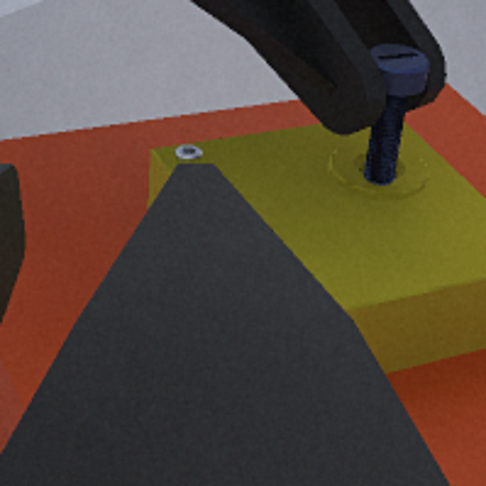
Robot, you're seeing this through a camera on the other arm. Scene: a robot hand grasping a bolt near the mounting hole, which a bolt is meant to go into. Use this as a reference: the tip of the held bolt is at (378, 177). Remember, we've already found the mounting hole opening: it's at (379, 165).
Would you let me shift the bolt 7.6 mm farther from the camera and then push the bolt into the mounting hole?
Yes. It's already straight, so go ahead.
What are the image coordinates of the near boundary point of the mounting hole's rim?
(377, 175)
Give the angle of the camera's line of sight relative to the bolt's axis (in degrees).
60°
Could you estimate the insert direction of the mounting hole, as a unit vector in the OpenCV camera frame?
[-0.12, 0.83, 0.55]
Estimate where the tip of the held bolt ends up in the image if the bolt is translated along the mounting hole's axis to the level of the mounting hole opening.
(377, 186)
